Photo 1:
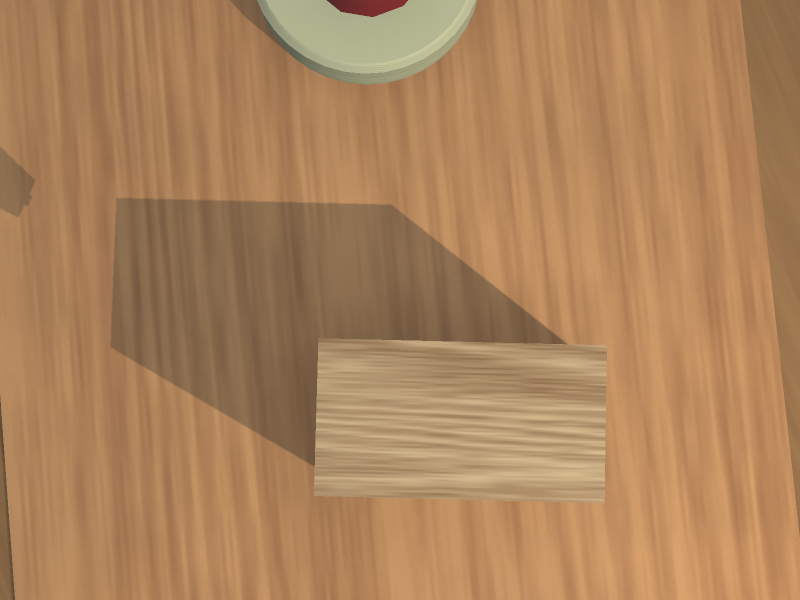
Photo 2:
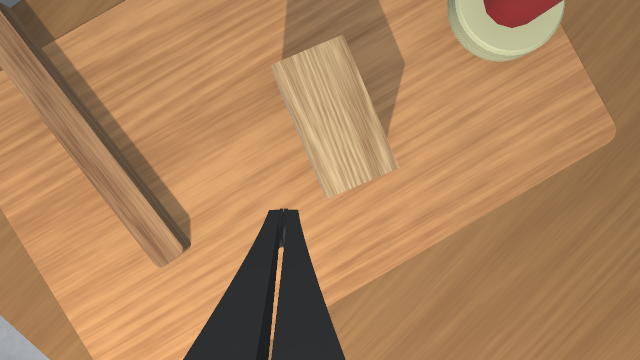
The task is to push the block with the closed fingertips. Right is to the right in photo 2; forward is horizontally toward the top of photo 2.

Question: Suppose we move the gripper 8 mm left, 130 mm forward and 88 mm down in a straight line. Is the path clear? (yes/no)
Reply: yes
